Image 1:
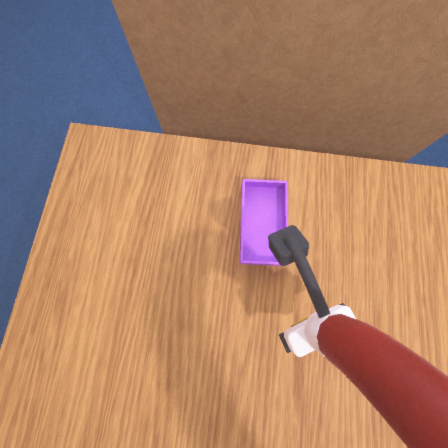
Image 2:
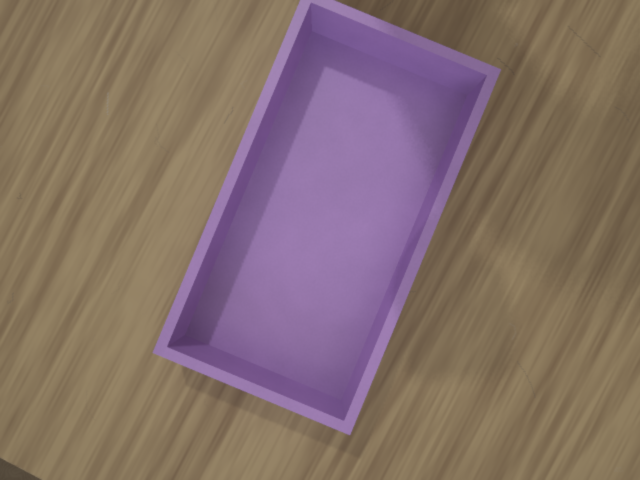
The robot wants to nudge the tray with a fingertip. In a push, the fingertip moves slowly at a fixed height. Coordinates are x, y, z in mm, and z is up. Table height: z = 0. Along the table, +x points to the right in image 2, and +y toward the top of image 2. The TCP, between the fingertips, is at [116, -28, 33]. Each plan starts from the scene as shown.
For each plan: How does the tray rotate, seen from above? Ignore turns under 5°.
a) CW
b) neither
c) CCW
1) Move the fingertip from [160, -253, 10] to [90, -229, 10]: a
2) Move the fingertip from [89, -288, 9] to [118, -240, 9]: c
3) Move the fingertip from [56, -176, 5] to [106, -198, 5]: b
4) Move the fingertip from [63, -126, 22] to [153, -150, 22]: a
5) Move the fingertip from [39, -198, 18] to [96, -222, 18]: c
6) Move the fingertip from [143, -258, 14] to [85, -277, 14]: a
